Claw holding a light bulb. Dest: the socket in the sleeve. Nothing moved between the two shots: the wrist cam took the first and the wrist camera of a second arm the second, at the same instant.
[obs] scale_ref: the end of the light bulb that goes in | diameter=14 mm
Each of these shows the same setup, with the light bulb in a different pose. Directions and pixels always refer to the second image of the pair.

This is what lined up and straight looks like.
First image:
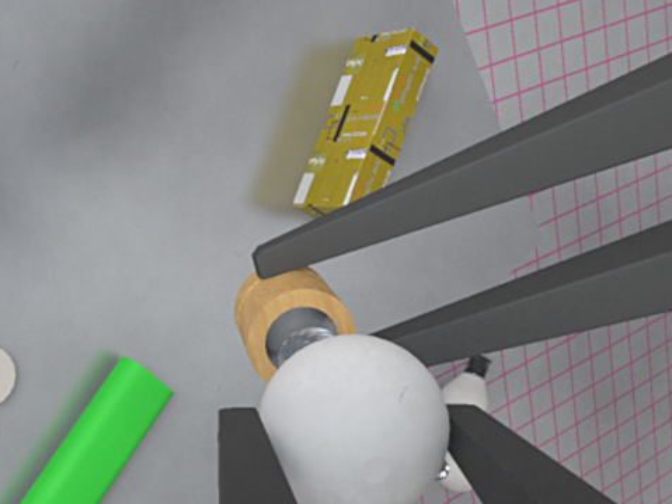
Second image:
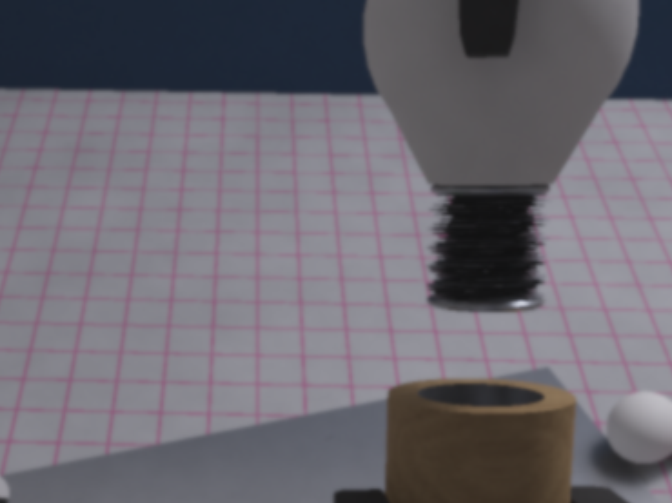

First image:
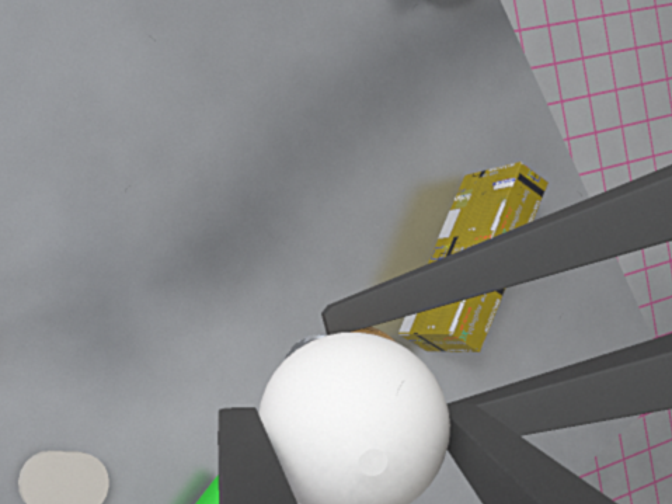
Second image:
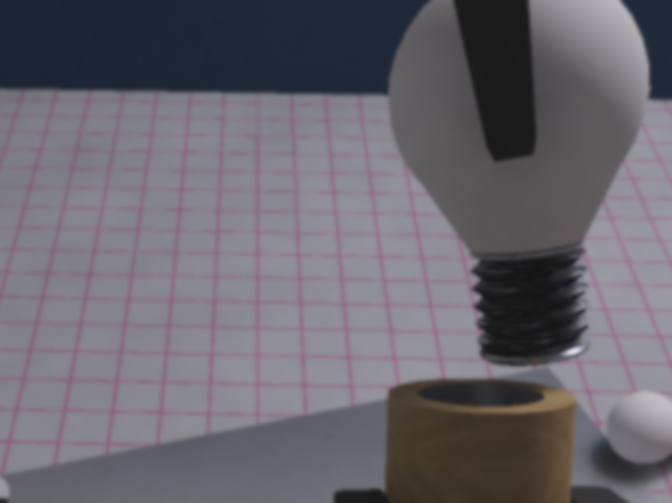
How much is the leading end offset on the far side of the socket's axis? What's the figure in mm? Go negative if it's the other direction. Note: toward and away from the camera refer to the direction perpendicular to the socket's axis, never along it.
10.1
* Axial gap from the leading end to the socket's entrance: 3.7 mm

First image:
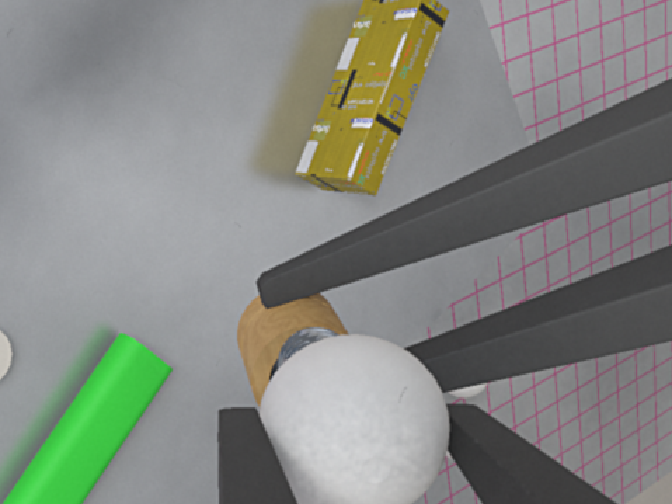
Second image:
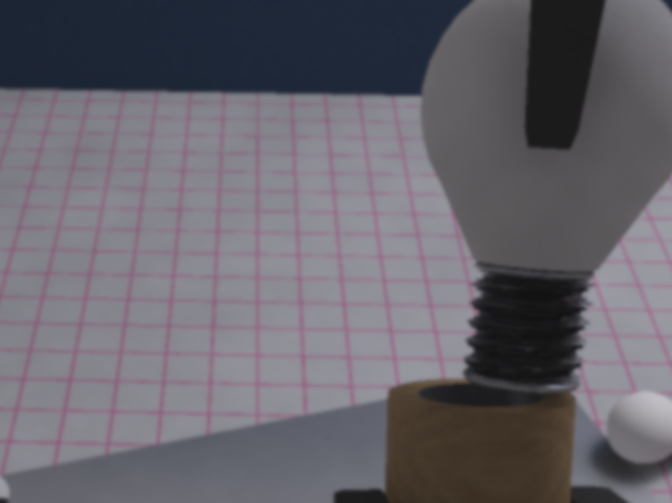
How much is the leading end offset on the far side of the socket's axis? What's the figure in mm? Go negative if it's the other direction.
-0.4
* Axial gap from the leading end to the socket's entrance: 1.6 mm

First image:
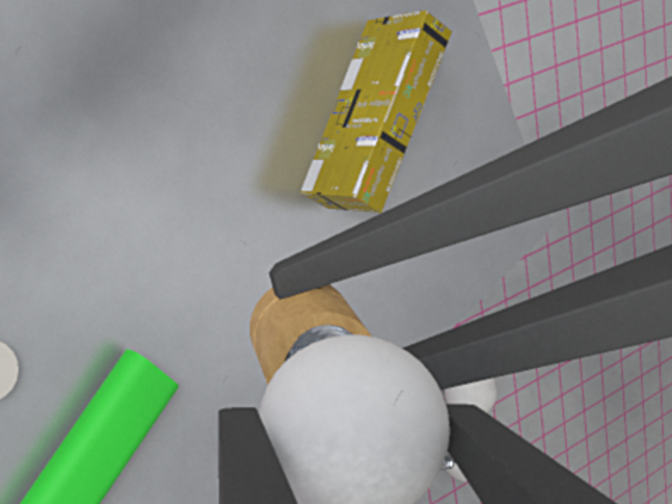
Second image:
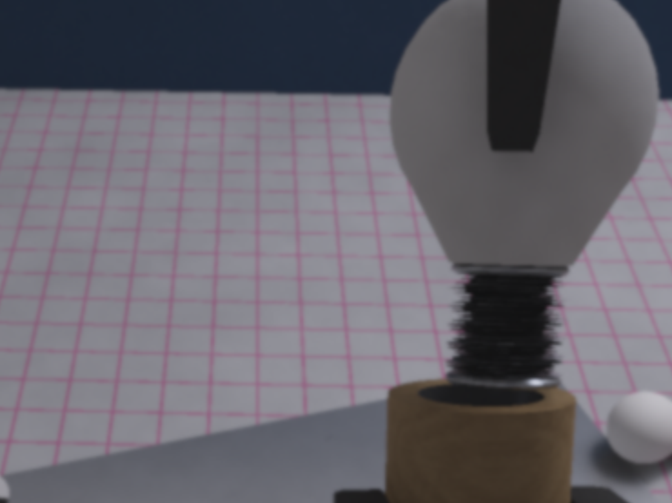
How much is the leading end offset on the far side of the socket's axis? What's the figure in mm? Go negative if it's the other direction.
-0.1
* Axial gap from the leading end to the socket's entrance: 1.4 mm
